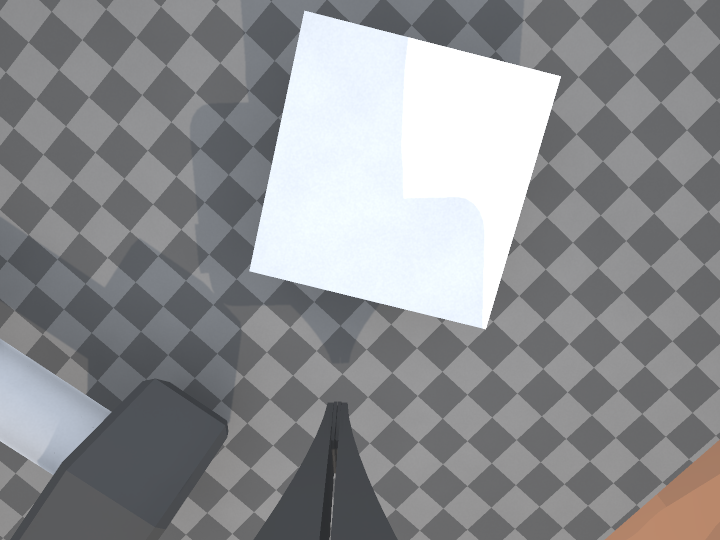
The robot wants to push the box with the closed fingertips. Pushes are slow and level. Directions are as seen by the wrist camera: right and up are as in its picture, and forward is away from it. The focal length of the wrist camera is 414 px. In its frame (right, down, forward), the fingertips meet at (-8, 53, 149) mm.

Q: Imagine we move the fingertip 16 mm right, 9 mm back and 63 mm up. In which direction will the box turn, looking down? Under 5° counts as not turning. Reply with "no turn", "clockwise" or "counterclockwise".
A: no turn

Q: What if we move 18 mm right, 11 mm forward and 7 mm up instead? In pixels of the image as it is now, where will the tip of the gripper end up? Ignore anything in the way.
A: (387, 388)

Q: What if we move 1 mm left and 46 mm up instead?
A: (337, 289)

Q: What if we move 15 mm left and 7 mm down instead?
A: (298, 436)

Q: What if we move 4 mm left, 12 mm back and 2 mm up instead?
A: (326, 425)
